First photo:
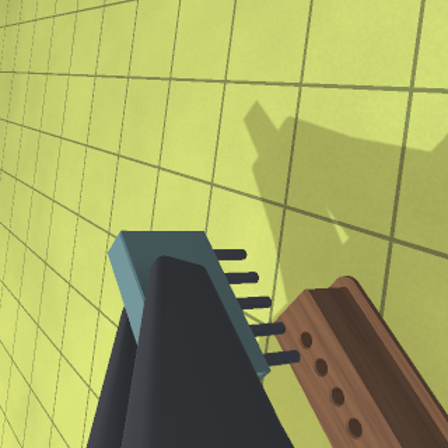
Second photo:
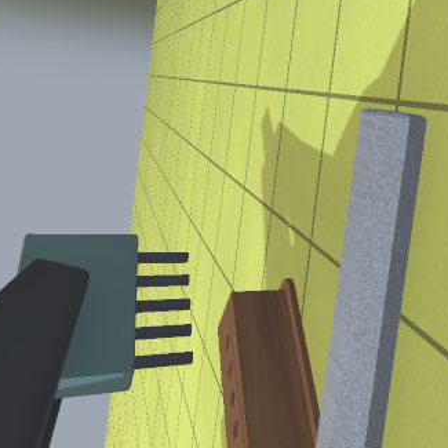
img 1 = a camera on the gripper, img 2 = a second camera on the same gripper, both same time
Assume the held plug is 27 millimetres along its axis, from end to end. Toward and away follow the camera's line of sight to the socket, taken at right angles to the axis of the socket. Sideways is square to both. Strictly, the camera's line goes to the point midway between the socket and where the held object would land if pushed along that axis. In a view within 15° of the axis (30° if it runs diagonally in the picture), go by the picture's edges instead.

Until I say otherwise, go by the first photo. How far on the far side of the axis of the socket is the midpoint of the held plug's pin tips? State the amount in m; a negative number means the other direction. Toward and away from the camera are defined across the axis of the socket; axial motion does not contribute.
0.005

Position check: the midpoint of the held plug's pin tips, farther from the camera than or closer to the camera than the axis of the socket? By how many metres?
0.005 m farther

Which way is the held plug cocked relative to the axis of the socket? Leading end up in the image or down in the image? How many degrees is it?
0°

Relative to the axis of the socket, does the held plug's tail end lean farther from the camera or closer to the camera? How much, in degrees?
0°

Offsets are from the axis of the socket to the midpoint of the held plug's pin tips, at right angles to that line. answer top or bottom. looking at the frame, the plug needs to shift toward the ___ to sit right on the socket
bottom

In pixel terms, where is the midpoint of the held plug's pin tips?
[267, 301]

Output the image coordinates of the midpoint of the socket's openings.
[336, 395]

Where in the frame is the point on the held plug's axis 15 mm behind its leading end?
[199, 306]

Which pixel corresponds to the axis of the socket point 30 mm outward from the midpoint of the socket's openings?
[187, 422]

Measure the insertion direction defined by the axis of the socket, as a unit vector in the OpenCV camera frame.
[0.88, 0.10, 0.47]

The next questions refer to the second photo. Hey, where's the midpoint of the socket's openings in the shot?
[232, 396]

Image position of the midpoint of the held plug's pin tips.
[189, 304]

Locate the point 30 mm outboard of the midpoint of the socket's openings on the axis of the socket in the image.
[21, 423]

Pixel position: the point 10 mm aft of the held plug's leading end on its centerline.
[128, 307]

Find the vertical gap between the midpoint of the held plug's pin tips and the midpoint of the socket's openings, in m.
0.007

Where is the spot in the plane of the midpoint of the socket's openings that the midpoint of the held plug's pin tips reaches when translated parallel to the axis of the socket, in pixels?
[227, 302]

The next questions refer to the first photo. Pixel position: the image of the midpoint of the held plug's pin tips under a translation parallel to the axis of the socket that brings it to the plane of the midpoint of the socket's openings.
[295, 300]
